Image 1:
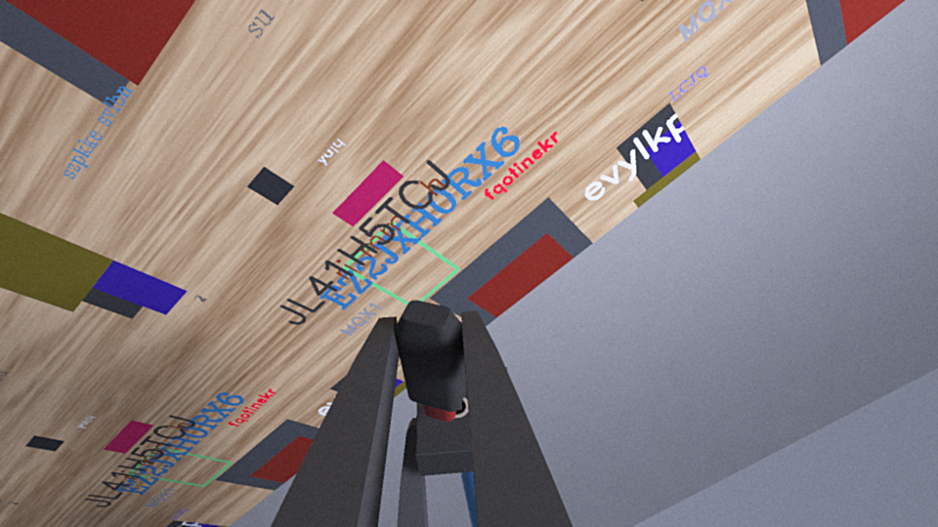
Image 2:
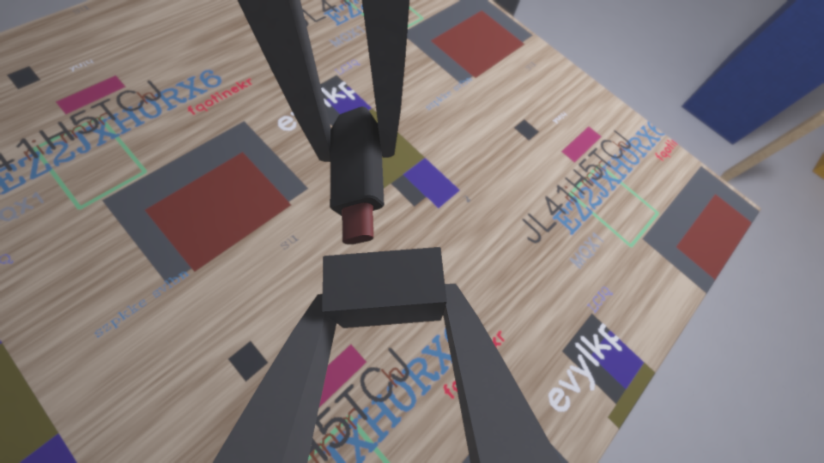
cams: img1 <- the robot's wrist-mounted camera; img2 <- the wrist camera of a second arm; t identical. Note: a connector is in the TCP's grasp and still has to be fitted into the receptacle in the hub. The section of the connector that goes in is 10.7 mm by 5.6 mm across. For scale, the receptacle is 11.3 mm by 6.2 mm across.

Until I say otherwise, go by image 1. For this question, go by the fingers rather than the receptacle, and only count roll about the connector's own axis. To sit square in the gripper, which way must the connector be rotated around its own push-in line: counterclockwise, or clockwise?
It must be rotated counterclockwise, by 22 degrees.
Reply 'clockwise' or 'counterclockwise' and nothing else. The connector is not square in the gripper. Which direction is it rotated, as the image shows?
clockwise
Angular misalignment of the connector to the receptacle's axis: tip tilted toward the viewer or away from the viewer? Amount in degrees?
0 degrees
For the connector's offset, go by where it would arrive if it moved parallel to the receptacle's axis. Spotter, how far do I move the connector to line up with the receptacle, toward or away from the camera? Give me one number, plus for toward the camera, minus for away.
-5.6 mm
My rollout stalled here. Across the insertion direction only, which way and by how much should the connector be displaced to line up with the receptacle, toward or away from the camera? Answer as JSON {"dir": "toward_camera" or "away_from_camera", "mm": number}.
{"dir": "away_from_camera", "mm": 5.6}
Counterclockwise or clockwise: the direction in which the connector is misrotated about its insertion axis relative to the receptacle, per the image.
clockwise
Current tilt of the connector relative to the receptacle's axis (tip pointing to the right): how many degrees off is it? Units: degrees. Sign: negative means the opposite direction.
0
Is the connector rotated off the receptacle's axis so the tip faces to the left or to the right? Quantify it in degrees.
0 degrees
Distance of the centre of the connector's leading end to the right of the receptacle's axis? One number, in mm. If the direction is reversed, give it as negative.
-3.5
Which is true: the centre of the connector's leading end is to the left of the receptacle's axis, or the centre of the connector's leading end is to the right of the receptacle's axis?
Left
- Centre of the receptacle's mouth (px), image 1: (449, 407)
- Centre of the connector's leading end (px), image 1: (440, 411)
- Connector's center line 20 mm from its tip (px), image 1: (435, 377)
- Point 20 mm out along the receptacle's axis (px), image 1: (446, 374)
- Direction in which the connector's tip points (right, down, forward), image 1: [0.03, 0.74, 0.67]
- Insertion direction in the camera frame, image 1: [0.03, 0.74, 0.67]
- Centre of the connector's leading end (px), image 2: (357, 240)
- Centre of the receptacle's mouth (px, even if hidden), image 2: (370, 268)
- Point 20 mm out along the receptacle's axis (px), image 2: (368, 212)
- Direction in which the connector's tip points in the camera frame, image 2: [0.07, 0.92, -0.38]
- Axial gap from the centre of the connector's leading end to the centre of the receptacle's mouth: 7.7 mm
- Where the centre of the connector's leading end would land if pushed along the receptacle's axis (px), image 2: (358, 263)
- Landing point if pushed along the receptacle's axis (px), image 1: (441, 423)
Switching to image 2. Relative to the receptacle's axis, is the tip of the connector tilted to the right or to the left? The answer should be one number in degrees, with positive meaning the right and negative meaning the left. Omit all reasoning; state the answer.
0
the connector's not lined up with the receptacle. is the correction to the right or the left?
to the right
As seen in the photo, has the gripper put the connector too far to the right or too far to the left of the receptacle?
It has put it too far to the left.
